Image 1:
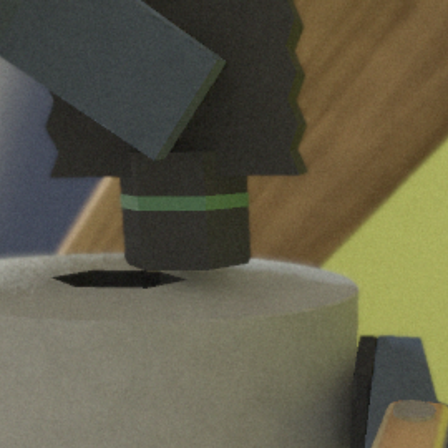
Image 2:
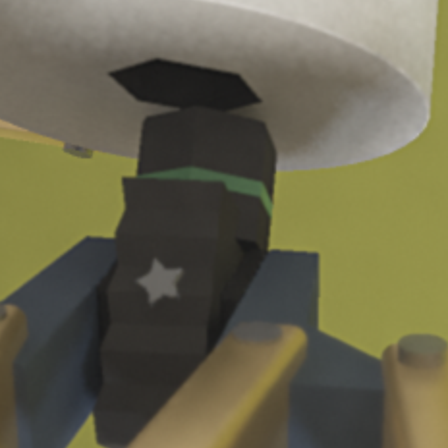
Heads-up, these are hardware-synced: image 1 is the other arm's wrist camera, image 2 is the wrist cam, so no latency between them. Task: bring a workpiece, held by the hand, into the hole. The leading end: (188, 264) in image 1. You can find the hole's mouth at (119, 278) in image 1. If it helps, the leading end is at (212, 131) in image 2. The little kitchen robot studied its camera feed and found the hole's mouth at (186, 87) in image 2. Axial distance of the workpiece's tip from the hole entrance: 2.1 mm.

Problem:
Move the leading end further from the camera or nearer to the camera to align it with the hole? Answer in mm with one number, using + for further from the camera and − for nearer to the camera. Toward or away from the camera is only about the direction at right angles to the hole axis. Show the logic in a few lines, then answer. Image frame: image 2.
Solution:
Image 2: leading end at (212, 131), hole at (186, 87)
Image 1: leading end at (188, 264), hole at (119, 278)
Let g be the gap along the axis, d the offset away from image 2's camera, and s the offset to the right in image 2
s ≈ 3.4 mm
In image 2 it looks 4.6 mm out along the axis: 0.94 g + 0.33 d = 4.6
In image 1 it looks 8.8 mm across the axis (right is positive): 0.87 d + 0.49 s = 8.8
Solving: g = 2.0 mm, d = 8.2 mm
Answer: -8.2

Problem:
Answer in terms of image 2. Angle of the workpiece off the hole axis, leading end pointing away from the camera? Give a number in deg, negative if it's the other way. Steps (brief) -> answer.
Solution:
If it were straight, the workpiece would be seen about 72° from end-on
It's seen about 69° from end-on
Its back end leans 72 - 69 = 3° nearer to the camera, so its leading end points further from the camera
Answer: 3

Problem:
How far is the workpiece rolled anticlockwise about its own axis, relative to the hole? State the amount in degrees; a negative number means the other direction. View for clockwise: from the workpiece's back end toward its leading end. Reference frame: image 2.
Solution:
-8

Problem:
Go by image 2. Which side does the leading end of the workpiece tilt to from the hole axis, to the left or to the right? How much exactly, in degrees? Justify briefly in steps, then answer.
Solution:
Leading end at (212, 131)
20 mm back along its center line: (194, 296)
If it were straight, that would be at (194, 298)
The difference has a component of 0.3 px to the right
At about 8.94 px/mm, that's 0.3 / 8.94 = 0.0 mm
Its back end leans asin(0.0 / 20) = 0° that way
Answer: 0°
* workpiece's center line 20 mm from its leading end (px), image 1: (179, 105)
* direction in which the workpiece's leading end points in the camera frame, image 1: [0.01, 0.97, 0.23]
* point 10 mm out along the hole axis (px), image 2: (176, 174)
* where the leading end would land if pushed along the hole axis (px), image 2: (214, 115)
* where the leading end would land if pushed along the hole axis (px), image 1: (188, 279)

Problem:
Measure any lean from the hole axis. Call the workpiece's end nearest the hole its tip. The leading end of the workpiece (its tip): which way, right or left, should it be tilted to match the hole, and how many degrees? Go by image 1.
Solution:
Left, 2°

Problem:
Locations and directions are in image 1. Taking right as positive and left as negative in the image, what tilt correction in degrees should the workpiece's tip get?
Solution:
-2°
